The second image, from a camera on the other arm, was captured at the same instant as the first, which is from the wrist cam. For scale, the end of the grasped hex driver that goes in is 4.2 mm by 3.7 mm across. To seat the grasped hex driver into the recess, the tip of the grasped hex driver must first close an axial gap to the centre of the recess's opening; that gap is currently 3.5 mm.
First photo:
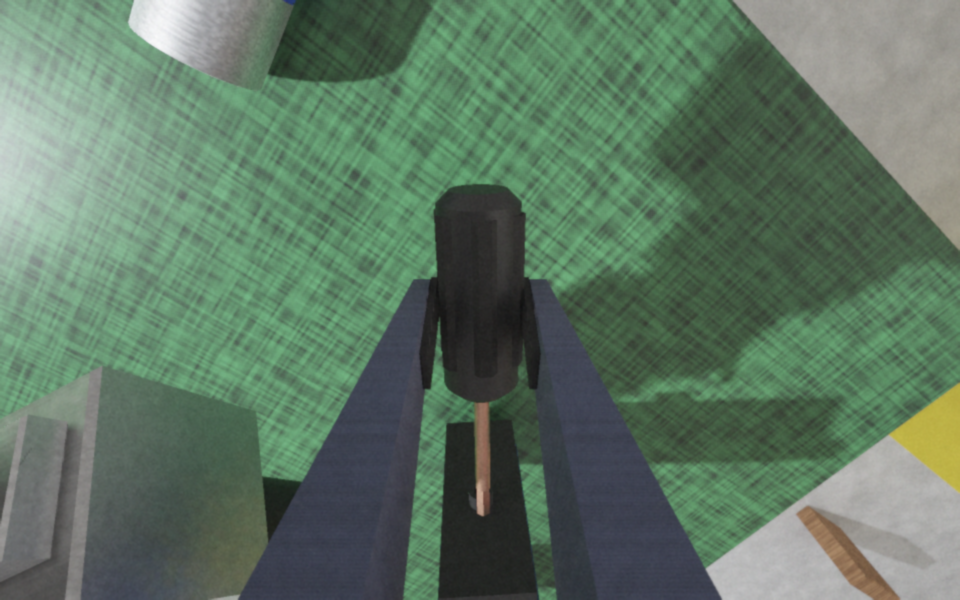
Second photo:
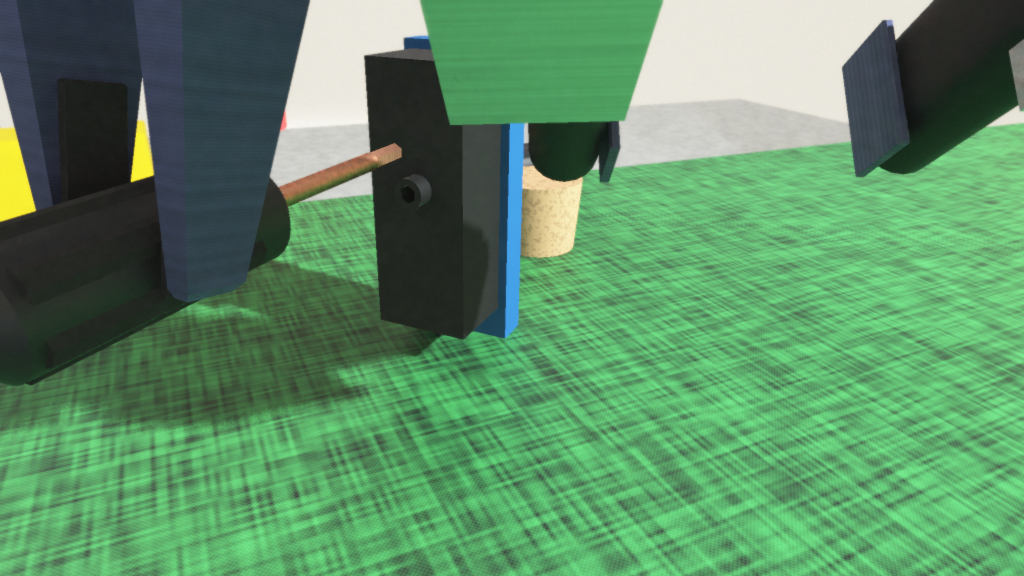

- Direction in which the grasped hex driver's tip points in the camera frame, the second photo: [0.44, -0.39, 0.81]
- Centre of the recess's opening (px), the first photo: x=480, y=489
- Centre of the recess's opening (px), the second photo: x=407, y=194

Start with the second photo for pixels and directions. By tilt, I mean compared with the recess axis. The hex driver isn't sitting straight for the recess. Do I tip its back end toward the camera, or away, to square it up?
Toward

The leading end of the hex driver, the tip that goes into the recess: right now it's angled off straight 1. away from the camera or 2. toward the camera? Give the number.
2
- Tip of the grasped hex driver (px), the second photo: x=395, y=151
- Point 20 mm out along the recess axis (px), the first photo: x=477, y=442

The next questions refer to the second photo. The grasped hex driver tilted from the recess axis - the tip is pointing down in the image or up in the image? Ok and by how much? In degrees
Up, 0.8°
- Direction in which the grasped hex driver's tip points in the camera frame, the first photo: [0.02, 0.92, 0.39]
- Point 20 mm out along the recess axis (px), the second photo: x=360, y=217
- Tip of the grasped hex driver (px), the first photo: x=483, y=511
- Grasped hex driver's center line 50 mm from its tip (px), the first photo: x=481, y=370

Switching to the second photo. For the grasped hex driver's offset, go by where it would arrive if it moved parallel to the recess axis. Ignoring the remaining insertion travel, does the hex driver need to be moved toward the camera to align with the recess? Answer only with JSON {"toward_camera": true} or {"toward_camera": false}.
{"toward_camera": false}
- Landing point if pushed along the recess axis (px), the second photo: x=403, y=148

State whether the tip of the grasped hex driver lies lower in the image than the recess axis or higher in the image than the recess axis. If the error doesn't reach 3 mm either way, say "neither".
Higher

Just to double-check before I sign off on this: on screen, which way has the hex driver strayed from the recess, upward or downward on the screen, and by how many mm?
Upward, 10.8 mm
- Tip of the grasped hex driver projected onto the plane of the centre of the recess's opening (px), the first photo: x=483, y=519
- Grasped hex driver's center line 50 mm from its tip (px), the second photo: x=238, y=214
